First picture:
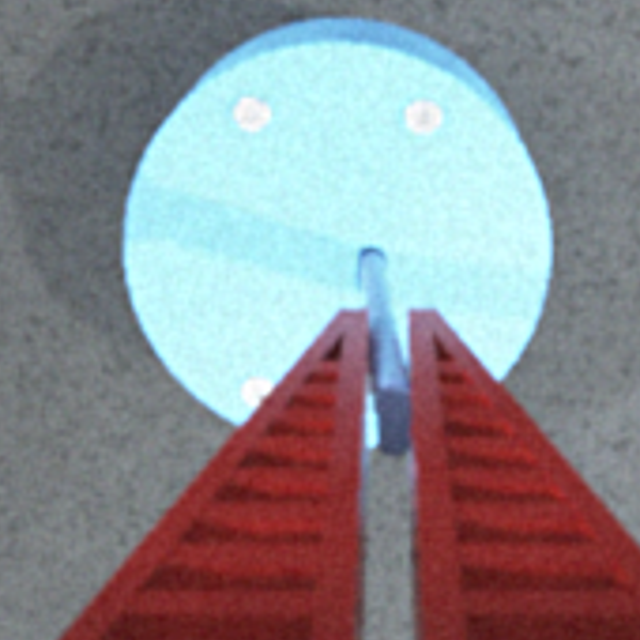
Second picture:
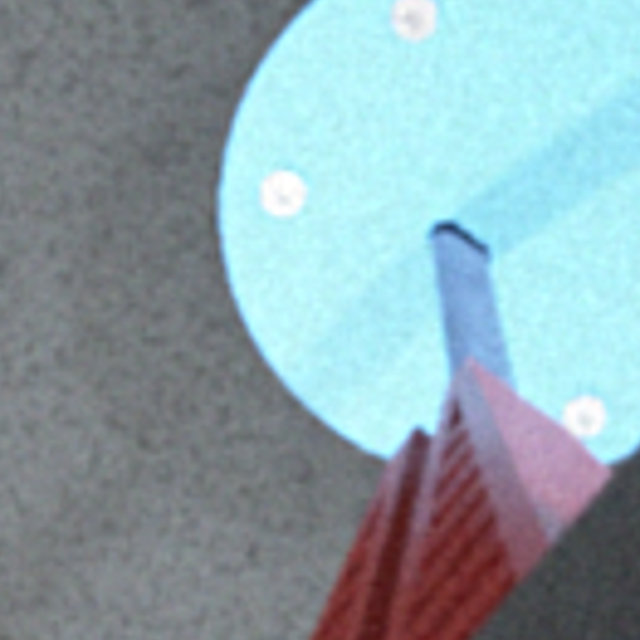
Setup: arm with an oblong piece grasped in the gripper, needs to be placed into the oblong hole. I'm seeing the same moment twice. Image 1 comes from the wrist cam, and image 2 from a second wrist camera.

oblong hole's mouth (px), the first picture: (371, 272)
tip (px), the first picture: (372, 277)
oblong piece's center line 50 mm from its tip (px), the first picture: (384, 356)
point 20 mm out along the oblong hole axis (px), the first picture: (370, 315)
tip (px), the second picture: (459, 254)
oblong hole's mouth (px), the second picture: (461, 248)
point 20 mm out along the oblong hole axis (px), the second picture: (458, 297)
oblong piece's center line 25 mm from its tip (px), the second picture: (475, 342)
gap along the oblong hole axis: 0.3 cm
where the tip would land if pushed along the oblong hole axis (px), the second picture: (460, 249)
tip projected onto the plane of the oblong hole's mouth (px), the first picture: (372, 272)

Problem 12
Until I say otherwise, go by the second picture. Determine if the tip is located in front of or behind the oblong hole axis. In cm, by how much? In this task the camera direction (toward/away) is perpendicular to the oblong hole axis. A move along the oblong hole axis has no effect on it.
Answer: 0.0 cm

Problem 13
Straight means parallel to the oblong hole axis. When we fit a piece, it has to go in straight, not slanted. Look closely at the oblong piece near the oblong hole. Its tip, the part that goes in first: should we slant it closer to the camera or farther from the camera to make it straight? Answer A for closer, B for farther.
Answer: B

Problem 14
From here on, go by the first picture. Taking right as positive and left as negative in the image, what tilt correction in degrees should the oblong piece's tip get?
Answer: 2°

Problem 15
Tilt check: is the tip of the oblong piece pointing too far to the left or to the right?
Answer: left
